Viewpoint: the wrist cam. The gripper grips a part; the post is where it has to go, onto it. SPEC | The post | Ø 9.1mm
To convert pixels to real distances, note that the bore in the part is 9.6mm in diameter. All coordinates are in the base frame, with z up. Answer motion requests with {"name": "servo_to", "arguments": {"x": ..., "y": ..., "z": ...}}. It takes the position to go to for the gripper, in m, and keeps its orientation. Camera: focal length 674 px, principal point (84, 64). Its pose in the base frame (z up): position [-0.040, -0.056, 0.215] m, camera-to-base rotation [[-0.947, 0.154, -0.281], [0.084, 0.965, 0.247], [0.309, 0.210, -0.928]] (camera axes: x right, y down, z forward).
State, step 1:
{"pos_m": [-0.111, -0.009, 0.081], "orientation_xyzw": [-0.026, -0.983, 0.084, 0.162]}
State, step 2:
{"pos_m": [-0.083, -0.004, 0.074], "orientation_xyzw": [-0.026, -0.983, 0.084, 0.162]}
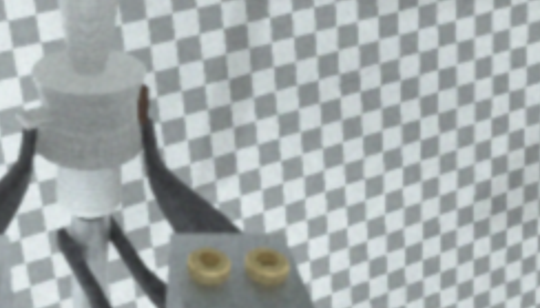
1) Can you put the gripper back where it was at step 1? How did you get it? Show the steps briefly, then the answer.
Now at [-0.083, -0.004, 0.074]
Move by [-0.028, -0.005, 0.007]
x: -0.083 - 0.028 = -0.111
y: -0.004 - 0.005 = -0.009
z: 0.074 + 0.007 = 0.081
Answer: {"name": "servo_to", "arguments": {"x": -0.111, "y": -0.009, "z": 0.081}}
